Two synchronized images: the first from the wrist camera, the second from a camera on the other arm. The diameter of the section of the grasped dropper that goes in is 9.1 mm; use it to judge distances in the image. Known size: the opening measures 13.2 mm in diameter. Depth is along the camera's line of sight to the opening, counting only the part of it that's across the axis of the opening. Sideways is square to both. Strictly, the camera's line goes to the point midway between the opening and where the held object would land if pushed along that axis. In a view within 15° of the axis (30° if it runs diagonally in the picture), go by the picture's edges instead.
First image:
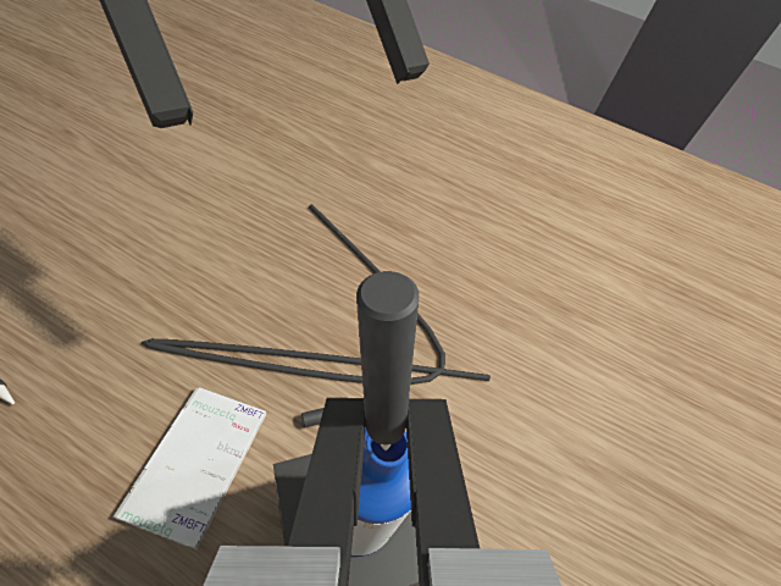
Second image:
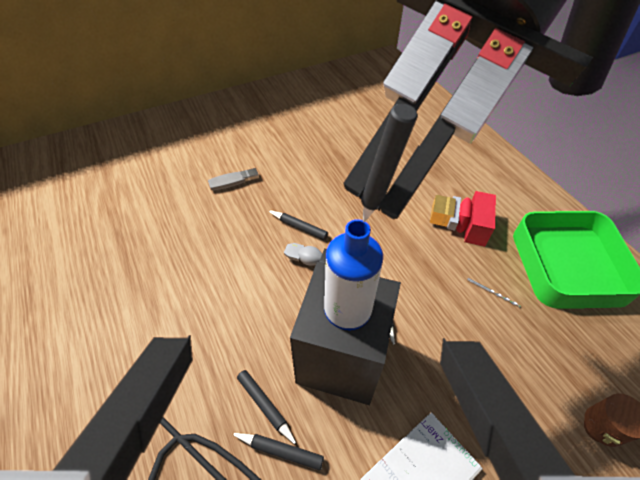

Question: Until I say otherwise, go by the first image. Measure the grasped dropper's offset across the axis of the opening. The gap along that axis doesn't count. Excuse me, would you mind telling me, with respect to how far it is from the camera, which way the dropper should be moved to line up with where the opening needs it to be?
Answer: Farther from the camera
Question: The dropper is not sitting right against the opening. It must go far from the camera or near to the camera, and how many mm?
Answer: Far from the camera, by 3.9 mm.
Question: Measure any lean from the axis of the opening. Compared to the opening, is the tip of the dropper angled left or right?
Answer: Right.
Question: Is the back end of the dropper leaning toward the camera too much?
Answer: Yes
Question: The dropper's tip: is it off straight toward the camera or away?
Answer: Away, by 3°.
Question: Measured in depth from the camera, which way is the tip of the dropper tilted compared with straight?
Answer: Away from the camera
